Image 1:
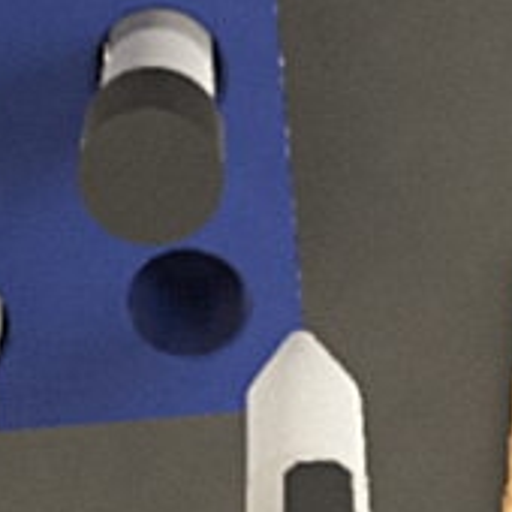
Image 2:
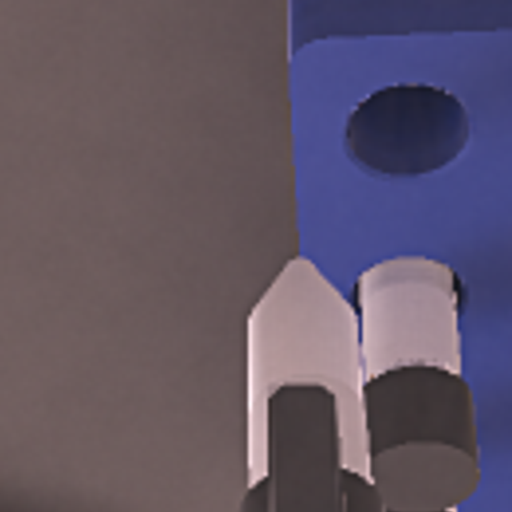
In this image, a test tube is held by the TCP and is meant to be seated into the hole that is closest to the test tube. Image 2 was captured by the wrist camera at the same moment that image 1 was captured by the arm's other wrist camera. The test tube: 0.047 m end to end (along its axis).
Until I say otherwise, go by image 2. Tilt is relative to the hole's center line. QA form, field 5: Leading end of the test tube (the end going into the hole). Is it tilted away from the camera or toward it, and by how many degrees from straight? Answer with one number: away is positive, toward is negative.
9°

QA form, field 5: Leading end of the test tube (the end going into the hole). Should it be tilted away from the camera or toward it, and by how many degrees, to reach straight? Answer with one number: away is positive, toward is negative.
-9°

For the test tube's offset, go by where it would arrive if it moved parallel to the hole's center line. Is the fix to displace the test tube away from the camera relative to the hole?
No

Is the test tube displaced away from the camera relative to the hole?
Yes

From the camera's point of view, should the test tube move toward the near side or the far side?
Toward the near side.

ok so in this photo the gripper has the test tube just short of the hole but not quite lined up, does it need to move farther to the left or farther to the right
farther to the right
